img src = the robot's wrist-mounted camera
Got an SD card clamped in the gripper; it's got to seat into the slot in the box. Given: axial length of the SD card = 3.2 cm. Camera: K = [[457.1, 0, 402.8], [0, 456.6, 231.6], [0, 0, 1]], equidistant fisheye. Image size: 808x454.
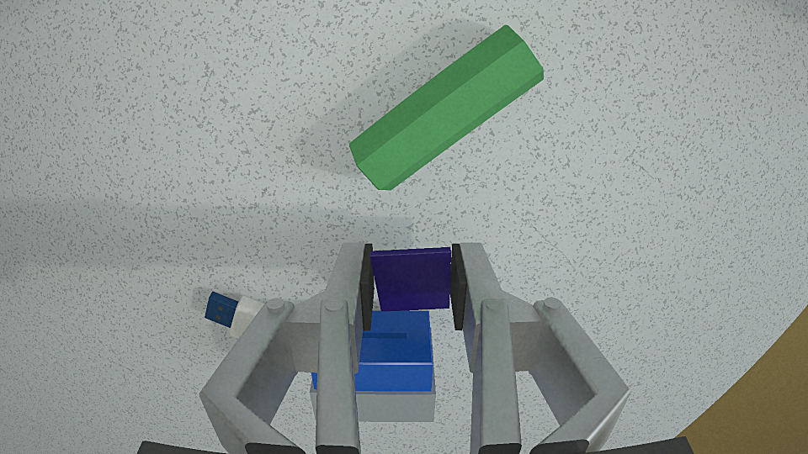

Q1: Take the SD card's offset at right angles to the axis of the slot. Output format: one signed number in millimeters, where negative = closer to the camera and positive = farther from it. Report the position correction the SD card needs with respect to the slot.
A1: -6
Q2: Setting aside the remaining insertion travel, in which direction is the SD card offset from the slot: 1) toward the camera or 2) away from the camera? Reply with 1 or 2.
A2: 2
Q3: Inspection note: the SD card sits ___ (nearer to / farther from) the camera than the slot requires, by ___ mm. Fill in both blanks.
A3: Farther from, 6 mm
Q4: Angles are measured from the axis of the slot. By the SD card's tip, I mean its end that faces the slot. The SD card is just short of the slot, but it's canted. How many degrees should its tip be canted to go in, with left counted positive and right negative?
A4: +4.3°
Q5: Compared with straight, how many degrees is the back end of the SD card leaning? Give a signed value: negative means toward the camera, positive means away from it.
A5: -19.8°
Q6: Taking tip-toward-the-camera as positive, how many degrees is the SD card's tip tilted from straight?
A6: -19.8 degrees
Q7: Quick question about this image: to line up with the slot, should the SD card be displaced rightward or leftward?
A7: It should be displaced leftward.
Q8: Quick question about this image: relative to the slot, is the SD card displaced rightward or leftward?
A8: It's displaced rightward.
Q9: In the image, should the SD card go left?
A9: Yes
